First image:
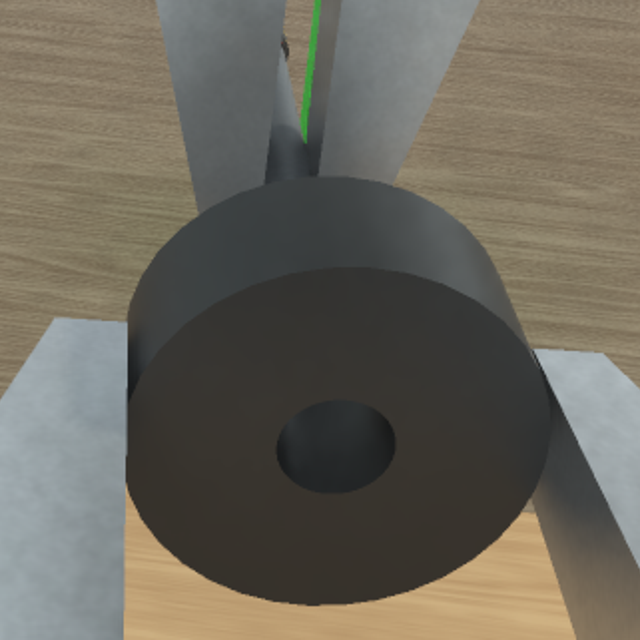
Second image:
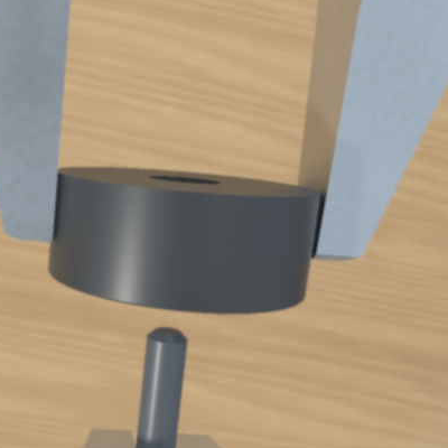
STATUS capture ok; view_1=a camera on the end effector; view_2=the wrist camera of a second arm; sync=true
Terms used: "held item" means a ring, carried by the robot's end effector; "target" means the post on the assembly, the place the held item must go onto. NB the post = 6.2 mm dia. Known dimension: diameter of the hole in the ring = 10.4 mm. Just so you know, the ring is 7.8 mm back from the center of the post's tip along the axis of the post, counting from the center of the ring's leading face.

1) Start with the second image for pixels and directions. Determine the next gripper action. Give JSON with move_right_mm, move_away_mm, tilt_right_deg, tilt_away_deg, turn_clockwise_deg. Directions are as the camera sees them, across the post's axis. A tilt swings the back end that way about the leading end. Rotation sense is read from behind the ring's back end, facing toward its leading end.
{"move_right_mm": 0.0, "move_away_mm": 0.0, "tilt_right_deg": 0, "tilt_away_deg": 0, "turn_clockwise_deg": 0}
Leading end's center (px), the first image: (316, 341)
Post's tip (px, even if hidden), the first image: (307, 294)
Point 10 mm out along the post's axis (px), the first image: (318, 355)
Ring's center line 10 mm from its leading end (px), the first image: (329, 410)
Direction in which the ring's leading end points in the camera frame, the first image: [-0.02, -0.41, 0.91]
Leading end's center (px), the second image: (173, 280)
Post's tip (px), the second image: (168, 330)
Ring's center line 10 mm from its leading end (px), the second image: (180, 213)
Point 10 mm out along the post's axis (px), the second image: (175, 265)
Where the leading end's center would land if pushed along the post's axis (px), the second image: (168, 330)
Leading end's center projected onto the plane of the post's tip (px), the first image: (307, 294)
